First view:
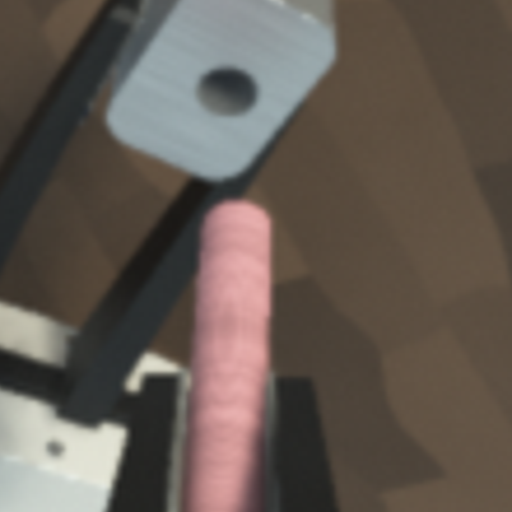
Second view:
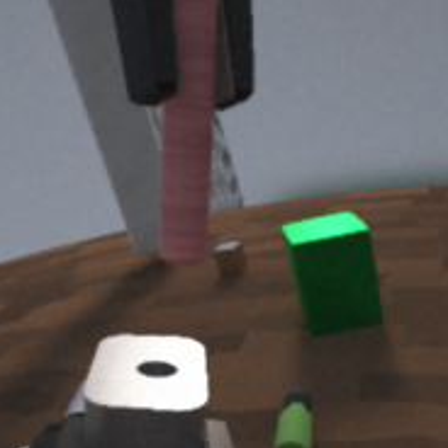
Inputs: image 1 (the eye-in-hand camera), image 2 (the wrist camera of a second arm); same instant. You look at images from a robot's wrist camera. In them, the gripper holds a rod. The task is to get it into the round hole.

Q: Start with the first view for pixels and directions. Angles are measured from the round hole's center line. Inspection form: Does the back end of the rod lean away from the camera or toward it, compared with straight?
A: The back end leans 2° toward the camera.
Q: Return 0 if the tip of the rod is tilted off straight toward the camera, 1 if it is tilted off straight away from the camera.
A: 1
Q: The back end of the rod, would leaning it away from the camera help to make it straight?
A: Yes
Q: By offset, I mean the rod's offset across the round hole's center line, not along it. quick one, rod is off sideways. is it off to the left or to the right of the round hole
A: to the right
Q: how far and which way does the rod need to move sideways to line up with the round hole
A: 2.5 mm left
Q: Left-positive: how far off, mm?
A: -2.5 mm
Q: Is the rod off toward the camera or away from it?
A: away
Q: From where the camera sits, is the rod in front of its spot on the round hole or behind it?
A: behind
